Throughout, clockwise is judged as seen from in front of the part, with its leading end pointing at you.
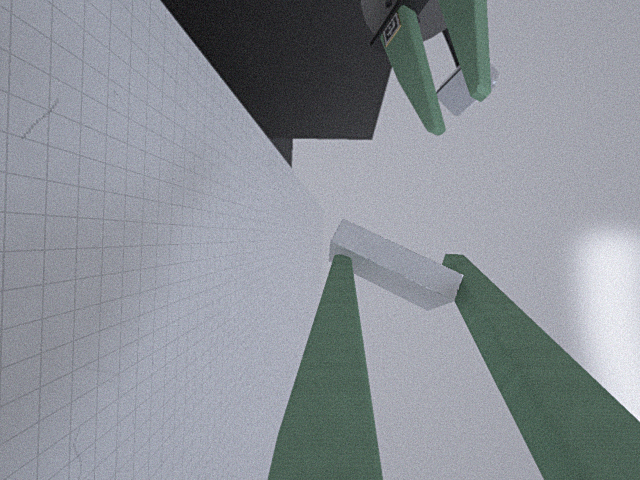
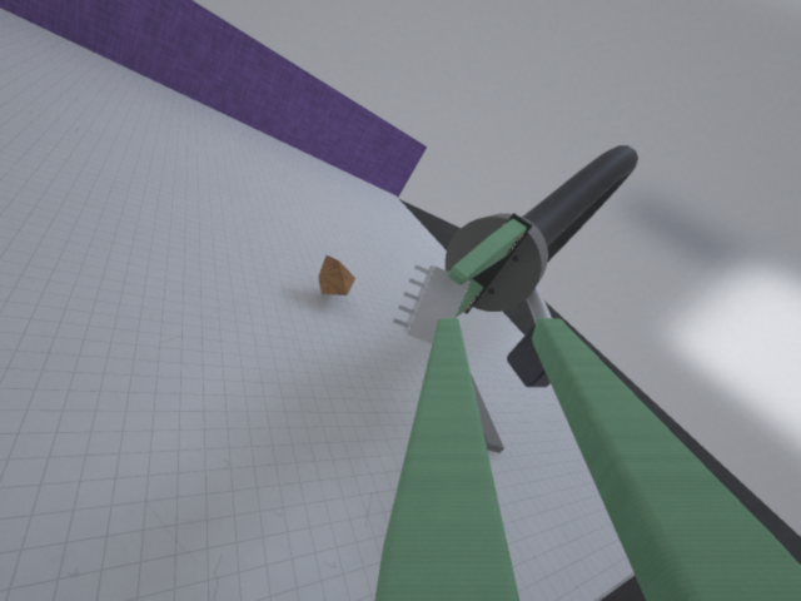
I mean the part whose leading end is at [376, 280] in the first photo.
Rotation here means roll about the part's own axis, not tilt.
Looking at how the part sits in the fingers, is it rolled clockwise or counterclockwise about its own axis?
counterclockwise
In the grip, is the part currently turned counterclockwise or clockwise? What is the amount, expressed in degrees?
27.7° counterclockwise
